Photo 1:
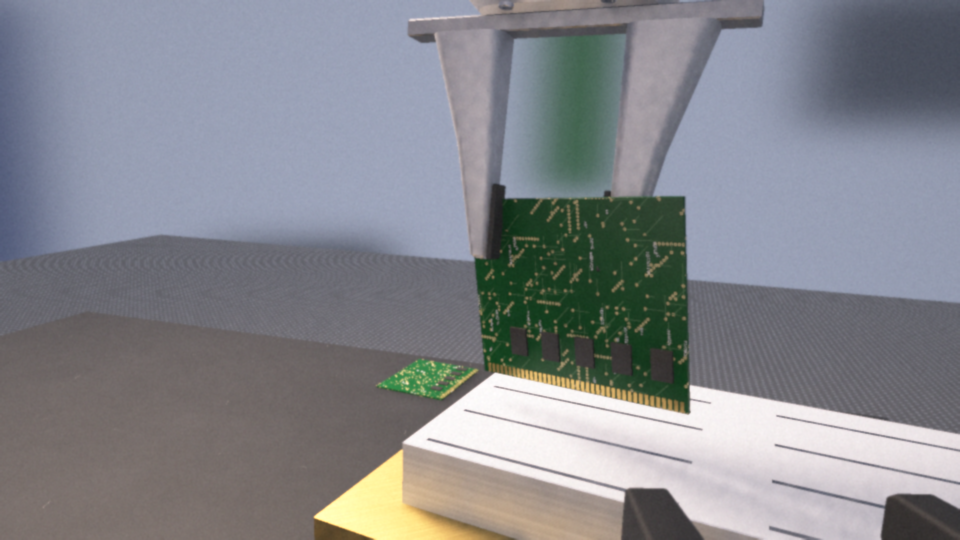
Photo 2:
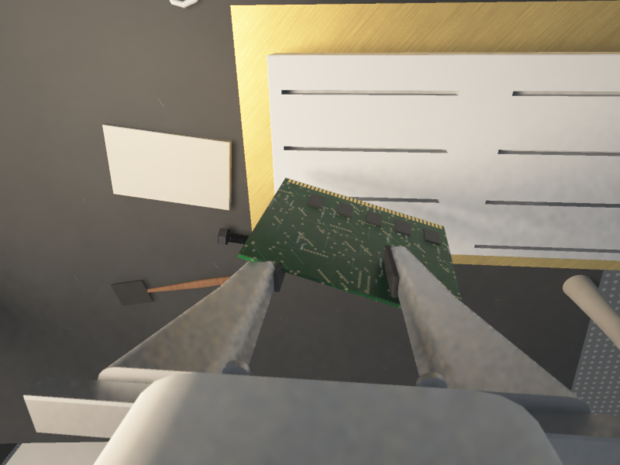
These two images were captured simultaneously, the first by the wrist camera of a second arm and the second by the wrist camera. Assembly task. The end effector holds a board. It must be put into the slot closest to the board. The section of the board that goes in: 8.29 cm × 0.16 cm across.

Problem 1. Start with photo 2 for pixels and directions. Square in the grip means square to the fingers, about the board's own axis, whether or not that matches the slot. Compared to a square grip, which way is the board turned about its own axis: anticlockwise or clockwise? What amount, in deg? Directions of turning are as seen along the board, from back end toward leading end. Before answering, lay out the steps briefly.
Across its leading end, its midline runs from (288, 179) to (439, 226)
Square in the fingers, that would run from (287, 197) to (445, 209)
So it's rolled about 14° clockwise
Final answer: 14 degrees clockwise
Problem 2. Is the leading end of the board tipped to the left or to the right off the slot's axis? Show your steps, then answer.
Leading end at (363, 202)
50 mm back along its center line: (355, 261)
If it were straight, that would be at (369, 256)
The difference has a component of 14.8 px to the left
At about 2.62 px/mm, that's 14.8 / 2.62 = 5.6 mm
Its back end leans asin(5.6 / 50) = 6° that way, so its leading end points to the right
Final answer: Right
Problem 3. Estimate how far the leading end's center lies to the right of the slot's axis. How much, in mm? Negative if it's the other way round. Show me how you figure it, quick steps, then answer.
Leading end at (363, 202), slot at (361, 198)
Gap along the axis ≈ 15.1 mm
Pushed straight in, it lands at (362, 191)
Its miss has a component of 1.7 px to the right
Scale that way ≈ 1.87 px/mm
Offset = 1.7 / 1.87 = 0.9 mm
Final answer: 0.9
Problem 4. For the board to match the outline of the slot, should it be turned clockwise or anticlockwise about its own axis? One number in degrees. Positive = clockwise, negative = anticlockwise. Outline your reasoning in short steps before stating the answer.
Across its leading end, its midline runs from (288, 179) to (439, 226)
Matched to the slot, that would run from (287, 197) to (445, 208)
So it's rolled about 14° clockwise
Final answer: -14
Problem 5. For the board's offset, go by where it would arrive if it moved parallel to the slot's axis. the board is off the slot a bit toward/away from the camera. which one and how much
toward, 4.3 mm
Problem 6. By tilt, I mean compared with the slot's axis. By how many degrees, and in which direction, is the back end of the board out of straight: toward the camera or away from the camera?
2°, away from the camera
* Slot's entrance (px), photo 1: (568, 434)
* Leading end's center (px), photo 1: (575, 389)
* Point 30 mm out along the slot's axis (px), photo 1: (573, 353)
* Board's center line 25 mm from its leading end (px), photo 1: (571, 322)
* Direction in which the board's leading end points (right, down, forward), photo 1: [0.09, 0.98, 0.20]
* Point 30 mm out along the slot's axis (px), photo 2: (364, 224)
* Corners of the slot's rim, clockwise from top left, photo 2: (288, 195), (437, 199), (436, 202), (288, 198)
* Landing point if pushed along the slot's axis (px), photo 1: (573, 429)
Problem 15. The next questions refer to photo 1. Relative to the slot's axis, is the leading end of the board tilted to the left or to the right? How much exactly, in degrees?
7 degrees right
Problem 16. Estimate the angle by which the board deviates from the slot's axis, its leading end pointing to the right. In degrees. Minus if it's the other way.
7
